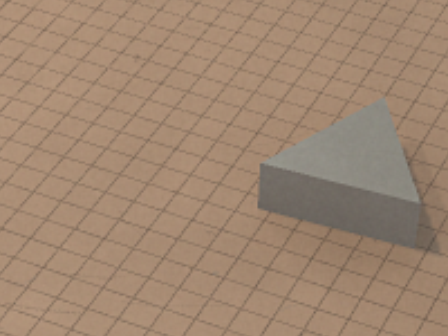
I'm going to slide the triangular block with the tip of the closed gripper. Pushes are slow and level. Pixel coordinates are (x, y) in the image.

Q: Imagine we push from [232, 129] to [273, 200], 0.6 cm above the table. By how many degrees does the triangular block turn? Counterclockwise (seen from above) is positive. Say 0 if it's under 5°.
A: 23
